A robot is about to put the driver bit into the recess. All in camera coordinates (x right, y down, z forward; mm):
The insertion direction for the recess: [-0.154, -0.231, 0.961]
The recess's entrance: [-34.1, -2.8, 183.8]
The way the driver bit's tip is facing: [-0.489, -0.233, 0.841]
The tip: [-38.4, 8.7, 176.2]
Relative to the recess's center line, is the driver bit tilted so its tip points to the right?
no

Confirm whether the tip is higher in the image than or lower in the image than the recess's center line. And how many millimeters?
9.4 mm lower

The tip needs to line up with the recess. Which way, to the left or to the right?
right

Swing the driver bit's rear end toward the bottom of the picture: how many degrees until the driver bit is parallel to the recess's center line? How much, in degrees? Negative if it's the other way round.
-2
